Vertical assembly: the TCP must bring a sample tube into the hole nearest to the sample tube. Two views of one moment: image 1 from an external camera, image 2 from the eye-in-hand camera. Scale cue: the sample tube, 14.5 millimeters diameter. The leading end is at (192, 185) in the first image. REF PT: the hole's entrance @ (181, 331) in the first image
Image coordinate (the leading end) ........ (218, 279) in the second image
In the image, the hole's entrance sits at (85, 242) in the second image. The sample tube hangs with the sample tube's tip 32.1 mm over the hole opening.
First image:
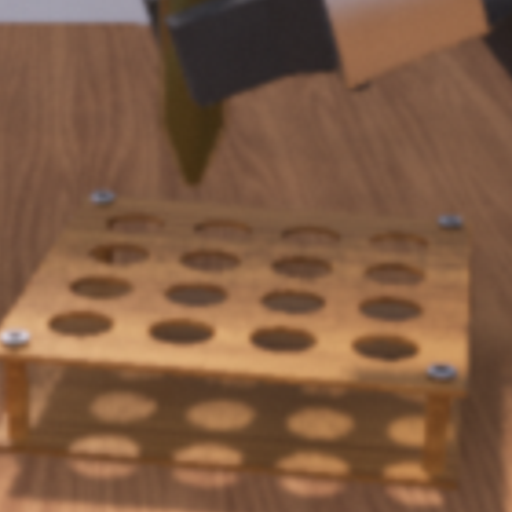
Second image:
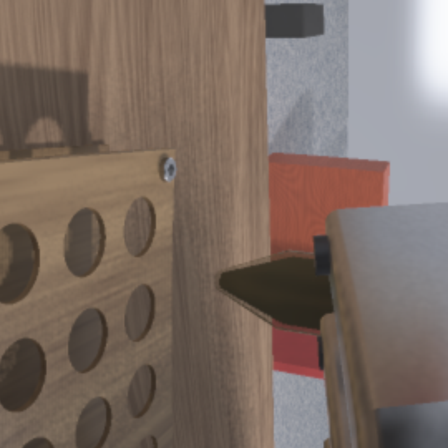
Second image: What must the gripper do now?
Move the sample tube 3 mm up in the image and 1 mm away from the camera. Then guide it straight in.
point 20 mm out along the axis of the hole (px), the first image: (182, 244)
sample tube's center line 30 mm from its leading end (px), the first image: (194, 42)
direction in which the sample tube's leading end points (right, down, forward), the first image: [-0.03, 0.88, 0.48]
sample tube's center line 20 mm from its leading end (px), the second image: (322, 295)
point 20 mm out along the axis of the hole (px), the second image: (166, 254)
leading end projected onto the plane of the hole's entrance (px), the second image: (81, 257)
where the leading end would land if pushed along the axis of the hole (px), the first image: (190, 327)
